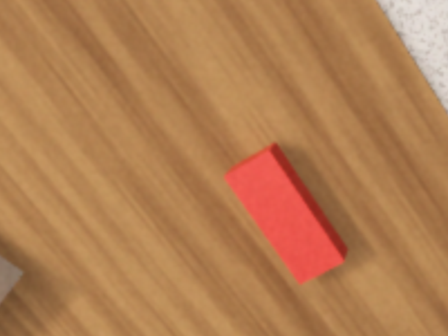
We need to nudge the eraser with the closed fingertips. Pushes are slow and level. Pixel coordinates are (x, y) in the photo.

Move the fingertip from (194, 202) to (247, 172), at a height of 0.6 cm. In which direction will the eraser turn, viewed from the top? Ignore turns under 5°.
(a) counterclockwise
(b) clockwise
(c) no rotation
b
